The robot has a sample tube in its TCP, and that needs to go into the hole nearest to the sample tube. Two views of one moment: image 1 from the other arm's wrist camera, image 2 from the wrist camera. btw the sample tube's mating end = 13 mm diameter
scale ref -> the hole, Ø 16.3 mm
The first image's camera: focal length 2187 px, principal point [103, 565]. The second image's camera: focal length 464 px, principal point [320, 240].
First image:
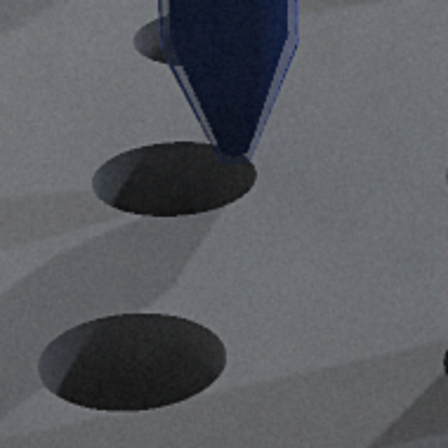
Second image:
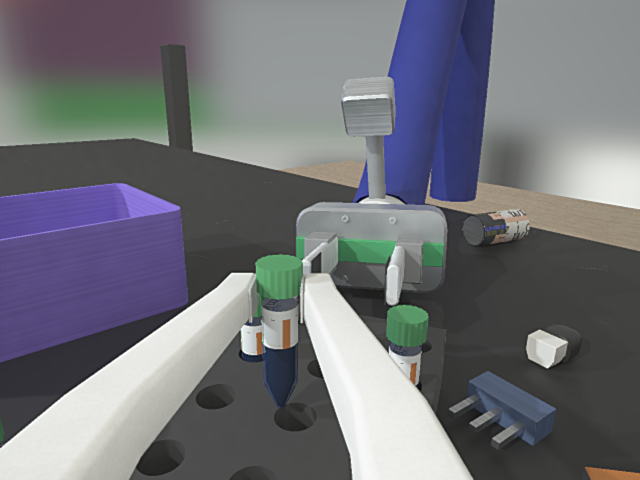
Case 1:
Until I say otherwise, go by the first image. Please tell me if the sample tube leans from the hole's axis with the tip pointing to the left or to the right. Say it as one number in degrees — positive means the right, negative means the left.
0
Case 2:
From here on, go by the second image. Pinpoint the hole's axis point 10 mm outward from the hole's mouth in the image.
[295, 394]
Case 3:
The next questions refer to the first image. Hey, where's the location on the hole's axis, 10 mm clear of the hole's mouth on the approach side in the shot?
[168, 83]
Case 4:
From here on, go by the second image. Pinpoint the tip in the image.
[281, 406]
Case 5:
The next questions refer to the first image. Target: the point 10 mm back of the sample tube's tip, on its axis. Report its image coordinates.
[230, 60]
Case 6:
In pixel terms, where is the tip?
[235, 157]
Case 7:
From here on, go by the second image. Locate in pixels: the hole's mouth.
[295, 416]
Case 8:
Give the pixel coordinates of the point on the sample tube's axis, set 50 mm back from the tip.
[279, 286]
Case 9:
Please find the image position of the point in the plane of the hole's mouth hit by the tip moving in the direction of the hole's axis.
[281, 411]
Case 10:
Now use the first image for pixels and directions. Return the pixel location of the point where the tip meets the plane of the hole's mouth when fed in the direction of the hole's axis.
[236, 180]
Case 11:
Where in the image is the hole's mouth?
[174, 178]
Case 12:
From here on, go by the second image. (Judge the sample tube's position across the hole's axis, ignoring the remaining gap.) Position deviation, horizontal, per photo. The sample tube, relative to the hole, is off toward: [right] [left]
Left
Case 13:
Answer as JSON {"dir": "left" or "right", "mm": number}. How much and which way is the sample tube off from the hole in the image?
{"dir": "left", "mm": 5.4}
